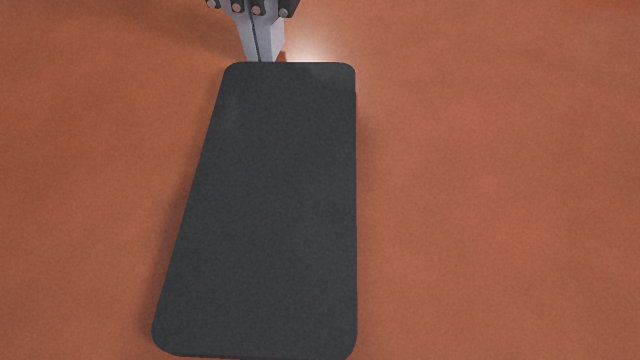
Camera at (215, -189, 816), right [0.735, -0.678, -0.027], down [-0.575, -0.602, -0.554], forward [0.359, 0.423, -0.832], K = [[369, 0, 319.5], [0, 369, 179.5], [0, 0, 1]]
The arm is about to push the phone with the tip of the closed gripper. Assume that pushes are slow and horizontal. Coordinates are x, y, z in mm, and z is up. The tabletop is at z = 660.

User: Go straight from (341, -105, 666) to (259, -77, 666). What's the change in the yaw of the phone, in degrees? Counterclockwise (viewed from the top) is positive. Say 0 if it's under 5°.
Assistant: 26
